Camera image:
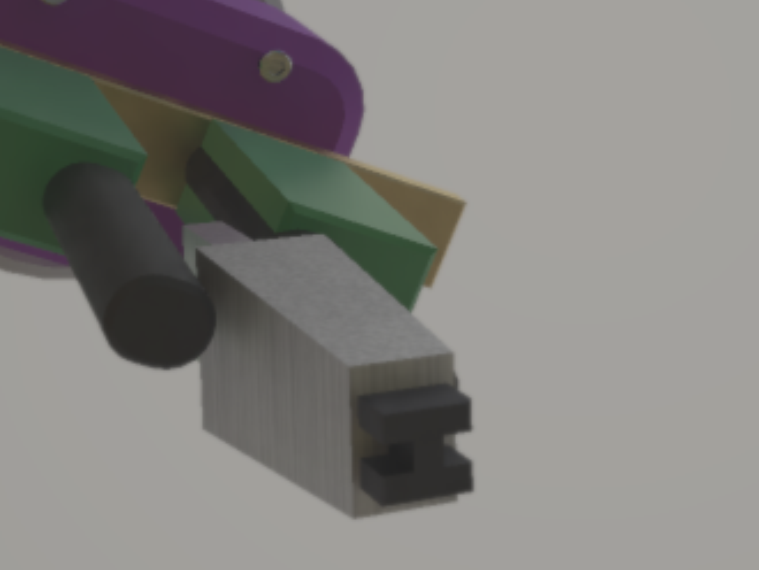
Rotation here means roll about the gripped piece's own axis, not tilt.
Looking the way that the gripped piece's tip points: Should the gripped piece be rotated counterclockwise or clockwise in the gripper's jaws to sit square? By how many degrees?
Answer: counterclockwise, 22.5°
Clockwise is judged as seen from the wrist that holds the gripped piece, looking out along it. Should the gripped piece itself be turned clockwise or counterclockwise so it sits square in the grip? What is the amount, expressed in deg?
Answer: counterclockwise, 22.5°
